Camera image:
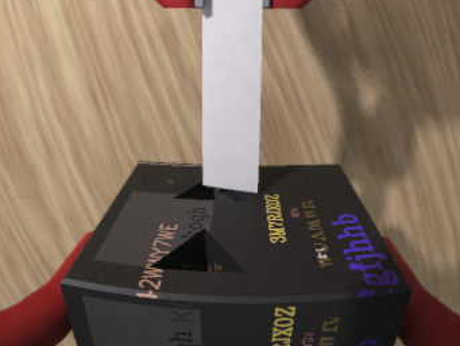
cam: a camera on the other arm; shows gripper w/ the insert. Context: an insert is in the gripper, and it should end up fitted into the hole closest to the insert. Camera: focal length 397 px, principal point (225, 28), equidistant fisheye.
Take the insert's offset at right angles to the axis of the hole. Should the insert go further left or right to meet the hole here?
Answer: left
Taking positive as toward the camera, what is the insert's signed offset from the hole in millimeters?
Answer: -2.2 mm
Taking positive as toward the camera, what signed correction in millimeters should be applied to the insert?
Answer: +2.2 mm
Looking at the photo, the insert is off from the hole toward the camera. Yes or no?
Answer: No
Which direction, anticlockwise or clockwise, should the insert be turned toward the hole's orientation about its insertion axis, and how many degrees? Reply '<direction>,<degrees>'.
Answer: anticlockwise,15
